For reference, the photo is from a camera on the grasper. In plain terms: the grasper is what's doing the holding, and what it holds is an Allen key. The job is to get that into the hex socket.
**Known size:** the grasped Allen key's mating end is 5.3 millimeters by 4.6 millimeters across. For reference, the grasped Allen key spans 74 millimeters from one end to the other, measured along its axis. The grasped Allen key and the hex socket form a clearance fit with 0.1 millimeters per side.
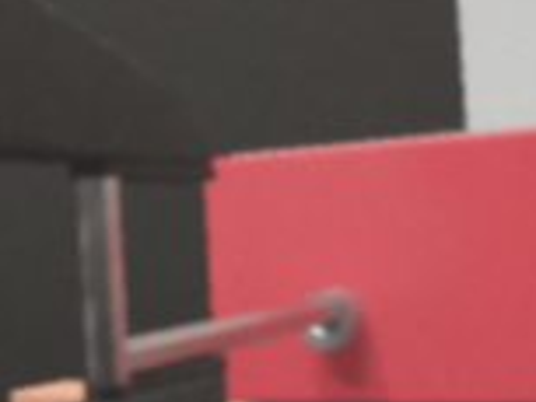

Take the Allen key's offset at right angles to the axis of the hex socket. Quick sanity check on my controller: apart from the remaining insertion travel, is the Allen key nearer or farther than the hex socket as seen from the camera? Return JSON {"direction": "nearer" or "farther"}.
{"direction": "nearer"}
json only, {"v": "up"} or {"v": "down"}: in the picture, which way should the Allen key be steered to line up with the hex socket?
{"v": "down"}
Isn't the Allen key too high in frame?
Yes
